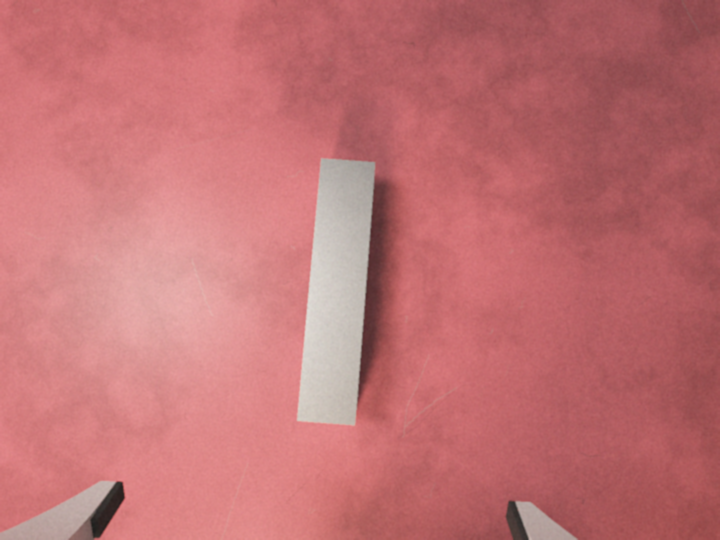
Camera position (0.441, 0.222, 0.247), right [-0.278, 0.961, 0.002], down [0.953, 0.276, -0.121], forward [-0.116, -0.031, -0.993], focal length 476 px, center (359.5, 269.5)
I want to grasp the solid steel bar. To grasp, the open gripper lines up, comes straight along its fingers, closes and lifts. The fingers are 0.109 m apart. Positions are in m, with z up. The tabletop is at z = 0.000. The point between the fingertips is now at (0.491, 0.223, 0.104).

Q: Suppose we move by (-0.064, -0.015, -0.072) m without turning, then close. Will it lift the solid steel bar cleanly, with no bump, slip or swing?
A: No.

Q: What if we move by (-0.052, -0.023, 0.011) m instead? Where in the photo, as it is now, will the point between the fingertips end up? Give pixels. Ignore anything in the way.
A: (287, 297)

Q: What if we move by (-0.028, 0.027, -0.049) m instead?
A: (412, 403)
